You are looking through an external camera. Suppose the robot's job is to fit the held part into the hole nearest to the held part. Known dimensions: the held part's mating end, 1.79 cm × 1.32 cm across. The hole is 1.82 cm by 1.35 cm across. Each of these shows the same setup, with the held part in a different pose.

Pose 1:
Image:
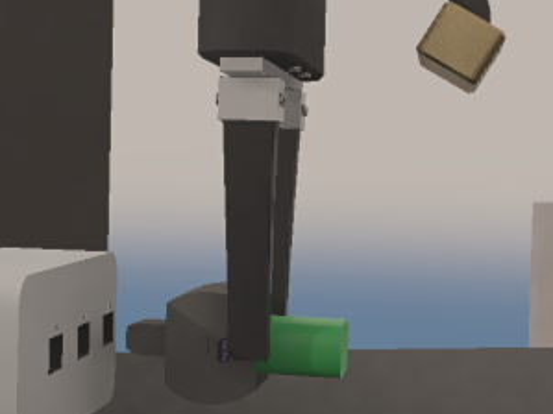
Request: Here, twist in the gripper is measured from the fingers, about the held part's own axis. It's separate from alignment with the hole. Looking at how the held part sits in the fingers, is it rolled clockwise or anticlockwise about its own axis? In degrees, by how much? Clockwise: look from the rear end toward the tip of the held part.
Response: Anticlockwise, 1°

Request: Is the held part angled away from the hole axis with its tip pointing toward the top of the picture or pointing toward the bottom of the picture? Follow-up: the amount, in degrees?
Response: 0°

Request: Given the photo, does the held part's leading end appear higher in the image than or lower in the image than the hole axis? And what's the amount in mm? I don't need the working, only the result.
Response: Lower, 2.4 mm

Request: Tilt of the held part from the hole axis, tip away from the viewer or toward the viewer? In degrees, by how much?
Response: 0°

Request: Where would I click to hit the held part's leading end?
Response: [129, 335]

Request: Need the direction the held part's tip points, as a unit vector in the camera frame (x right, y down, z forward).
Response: [-0.96, -0.03, 0.28]

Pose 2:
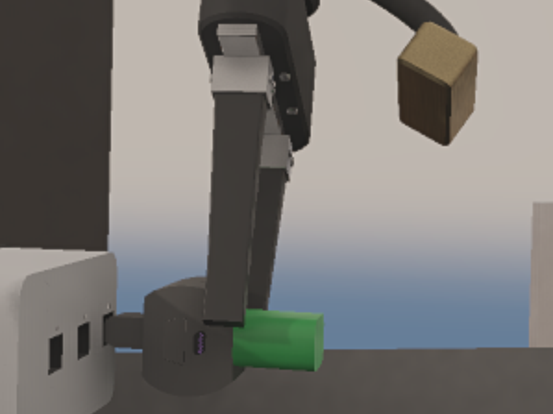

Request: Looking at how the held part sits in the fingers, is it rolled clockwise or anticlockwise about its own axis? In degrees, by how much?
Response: Anticlockwise, 24°

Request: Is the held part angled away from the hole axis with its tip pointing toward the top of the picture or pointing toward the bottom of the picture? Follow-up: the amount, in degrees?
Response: 0°

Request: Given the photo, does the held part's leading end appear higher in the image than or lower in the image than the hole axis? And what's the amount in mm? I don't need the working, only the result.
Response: 0.0 mm

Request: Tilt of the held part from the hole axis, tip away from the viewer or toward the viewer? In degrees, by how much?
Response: 0°

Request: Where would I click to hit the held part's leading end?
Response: [108, 328]

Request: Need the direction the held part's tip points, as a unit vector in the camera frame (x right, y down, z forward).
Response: [-0.96, -0.03, 0.28]

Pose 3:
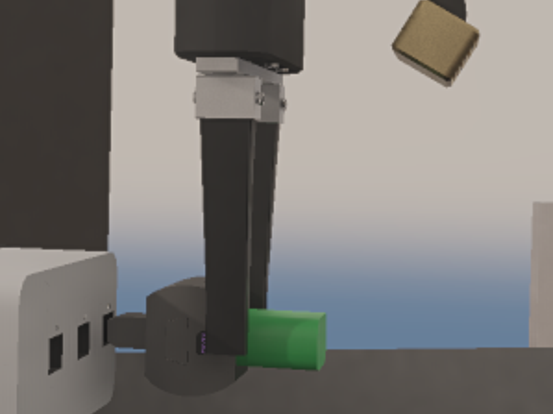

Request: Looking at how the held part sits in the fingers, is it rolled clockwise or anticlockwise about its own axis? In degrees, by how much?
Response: 0°

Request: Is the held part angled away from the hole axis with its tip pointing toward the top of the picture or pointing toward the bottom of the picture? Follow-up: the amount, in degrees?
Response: 0°

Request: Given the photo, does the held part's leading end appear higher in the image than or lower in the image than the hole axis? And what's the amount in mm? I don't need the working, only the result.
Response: 0.0 mm

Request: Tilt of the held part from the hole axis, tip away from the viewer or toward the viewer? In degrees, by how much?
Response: 0°

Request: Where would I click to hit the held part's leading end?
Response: [110, 329]

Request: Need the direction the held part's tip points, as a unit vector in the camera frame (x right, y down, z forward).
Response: [-0.96, -0.03, 0.28]

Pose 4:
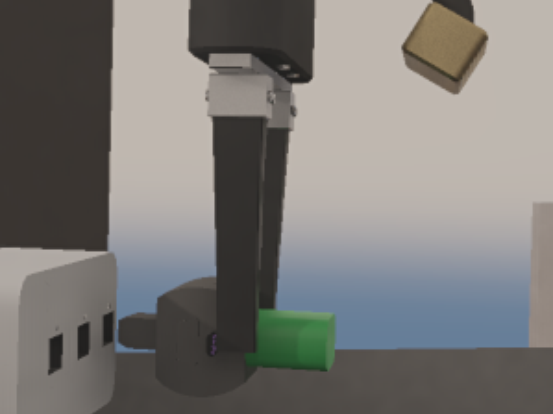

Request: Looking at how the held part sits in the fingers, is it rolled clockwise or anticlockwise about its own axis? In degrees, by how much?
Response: Anticlockwise, 4°

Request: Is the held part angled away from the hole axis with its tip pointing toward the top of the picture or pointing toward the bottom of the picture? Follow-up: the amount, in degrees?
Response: 0°

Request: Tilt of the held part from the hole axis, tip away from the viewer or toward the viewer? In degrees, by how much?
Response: 0°

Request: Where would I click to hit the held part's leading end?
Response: [121, 329]

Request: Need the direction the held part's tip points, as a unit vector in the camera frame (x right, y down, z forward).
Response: [-0.96, -0.03, 0.28]

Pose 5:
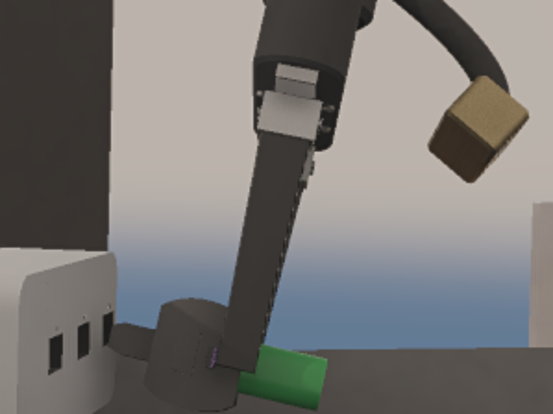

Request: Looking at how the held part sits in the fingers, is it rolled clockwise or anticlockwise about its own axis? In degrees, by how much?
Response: Anticlockwise, 3°

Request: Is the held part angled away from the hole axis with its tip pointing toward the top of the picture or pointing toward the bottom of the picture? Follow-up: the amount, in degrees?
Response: Up, 10°

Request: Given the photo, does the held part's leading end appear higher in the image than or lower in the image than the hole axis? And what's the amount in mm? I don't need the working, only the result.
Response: Lower, 3.1 mm

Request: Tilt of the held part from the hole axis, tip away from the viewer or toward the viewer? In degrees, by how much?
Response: Toward, 7°

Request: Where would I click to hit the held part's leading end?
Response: [111, 336]

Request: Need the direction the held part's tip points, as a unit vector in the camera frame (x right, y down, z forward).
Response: [-0.96, -0.21, 0.18]

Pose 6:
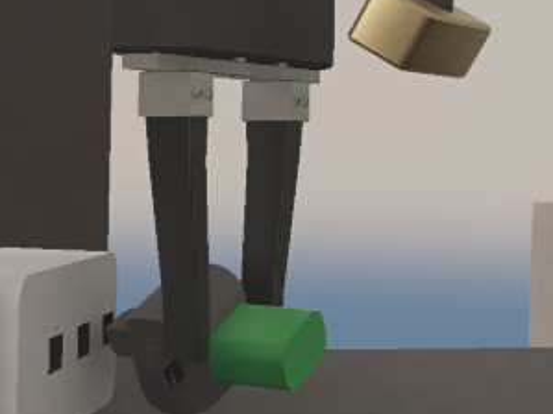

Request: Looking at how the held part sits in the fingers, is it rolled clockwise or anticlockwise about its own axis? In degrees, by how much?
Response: Anticlockwise, 25°

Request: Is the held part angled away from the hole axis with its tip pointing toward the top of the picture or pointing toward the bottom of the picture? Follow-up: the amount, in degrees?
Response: Up, 2°

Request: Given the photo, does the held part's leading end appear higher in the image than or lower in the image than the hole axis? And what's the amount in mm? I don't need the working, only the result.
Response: Lower, 0.5 mm

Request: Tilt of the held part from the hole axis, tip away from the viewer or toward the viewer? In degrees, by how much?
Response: Away, 21°

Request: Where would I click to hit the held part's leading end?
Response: [115, 330]

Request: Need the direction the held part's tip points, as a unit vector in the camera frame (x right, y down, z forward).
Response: [-0.80, -0.02, 0.60]

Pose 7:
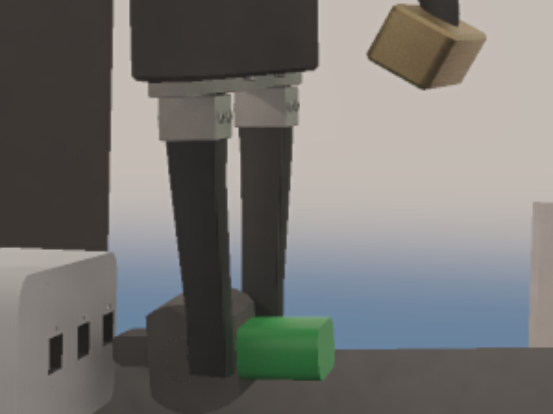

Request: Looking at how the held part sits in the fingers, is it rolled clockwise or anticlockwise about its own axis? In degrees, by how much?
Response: 0°

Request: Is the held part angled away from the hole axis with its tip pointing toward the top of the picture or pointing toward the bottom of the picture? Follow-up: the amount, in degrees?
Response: Down, 3°

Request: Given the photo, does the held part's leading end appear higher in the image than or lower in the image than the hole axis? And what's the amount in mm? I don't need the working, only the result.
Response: Lower, 7.5 mm

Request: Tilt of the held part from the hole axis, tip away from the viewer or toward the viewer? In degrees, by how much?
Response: Away, 5°

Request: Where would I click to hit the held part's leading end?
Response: [117, 347]

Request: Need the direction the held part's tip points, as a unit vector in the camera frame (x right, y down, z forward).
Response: [-0.93, 0.04, 0.36]

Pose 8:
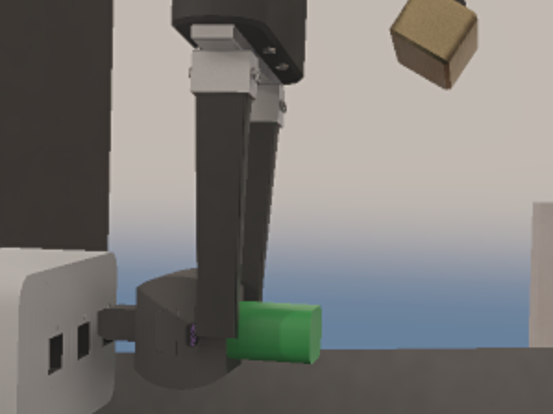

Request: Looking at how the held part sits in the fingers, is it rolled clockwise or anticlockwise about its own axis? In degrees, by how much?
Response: Anticlockwise, 7°

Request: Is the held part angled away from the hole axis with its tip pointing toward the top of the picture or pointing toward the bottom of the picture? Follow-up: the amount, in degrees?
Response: 0°

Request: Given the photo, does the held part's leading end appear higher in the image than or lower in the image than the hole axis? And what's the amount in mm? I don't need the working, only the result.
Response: Higher, 3.0 mm

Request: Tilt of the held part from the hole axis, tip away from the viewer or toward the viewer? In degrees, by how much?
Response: Away, 1°

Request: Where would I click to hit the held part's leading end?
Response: [101, 321]

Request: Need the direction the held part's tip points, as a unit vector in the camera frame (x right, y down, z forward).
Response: [-0.95, -0.03, 0.30]
